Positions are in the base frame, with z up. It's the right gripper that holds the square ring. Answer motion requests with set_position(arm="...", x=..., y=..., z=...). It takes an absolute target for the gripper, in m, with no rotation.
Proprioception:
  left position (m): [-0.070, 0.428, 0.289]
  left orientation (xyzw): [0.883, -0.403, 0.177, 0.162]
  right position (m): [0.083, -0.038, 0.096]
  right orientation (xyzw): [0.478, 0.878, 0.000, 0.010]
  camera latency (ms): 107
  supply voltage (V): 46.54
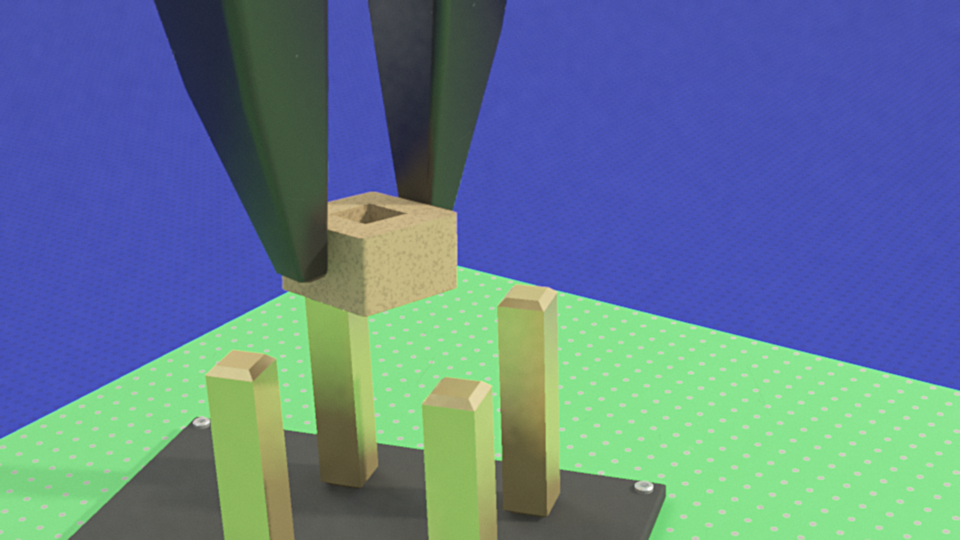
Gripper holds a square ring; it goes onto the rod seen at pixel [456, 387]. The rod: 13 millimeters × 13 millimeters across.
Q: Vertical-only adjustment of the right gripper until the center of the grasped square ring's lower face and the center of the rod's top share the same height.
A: set_position(arm="right", x=0.083, y=-0.038, z=0.081)
